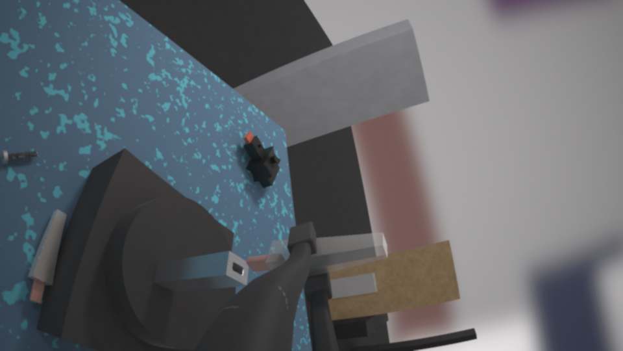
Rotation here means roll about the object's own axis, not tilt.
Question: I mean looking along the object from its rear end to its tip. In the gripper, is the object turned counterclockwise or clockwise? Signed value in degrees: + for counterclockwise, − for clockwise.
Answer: 20
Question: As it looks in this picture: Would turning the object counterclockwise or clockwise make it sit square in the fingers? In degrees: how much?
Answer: Clockwise, 20 degrees
